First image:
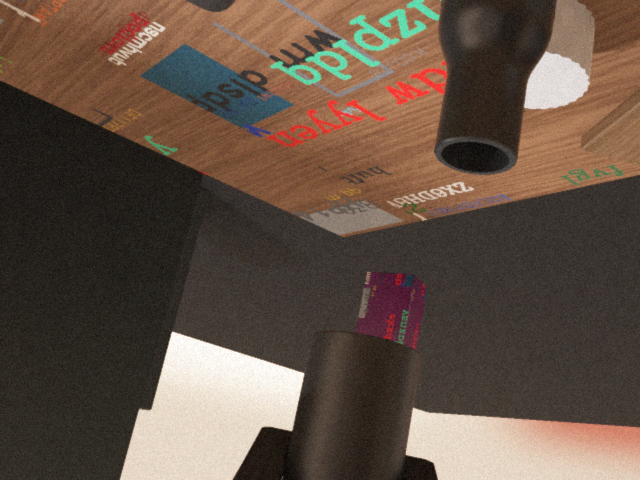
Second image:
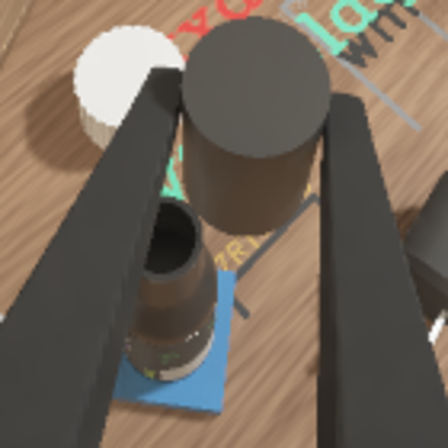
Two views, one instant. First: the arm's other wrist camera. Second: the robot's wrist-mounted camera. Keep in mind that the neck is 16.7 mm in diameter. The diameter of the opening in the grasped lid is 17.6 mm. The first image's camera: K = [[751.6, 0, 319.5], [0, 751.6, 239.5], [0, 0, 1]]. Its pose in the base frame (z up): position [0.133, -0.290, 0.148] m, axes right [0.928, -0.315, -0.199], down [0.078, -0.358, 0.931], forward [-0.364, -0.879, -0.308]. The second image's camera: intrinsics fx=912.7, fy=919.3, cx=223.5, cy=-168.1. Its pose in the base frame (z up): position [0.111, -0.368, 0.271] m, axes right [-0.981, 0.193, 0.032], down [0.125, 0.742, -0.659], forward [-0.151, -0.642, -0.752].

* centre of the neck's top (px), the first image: (474, 157)
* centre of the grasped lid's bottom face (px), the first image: (366, 345)
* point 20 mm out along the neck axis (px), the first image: (461, 249)
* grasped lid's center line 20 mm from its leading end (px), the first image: (346, 455)
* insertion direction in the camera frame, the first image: [0.20, -0.93, 0.31]
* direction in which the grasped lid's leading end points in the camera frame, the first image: [0.20, -0.93, 0.31]
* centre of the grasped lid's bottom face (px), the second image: (244, 172)
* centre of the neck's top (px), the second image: (162, 237)
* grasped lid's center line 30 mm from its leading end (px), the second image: (255, 89)
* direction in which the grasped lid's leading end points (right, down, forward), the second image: [-0.03, 0.66, 0.75]
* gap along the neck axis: 0.042 m
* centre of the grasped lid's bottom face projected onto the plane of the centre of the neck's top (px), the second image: (234, 253)
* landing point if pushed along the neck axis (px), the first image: (403, 142)
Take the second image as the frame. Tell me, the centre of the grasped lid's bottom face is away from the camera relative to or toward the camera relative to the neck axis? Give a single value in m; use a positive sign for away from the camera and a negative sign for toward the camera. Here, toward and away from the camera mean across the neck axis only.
-0.003
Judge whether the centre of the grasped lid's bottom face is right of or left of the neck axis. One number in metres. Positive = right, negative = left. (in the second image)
0.015
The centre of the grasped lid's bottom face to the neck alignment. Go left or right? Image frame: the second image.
left
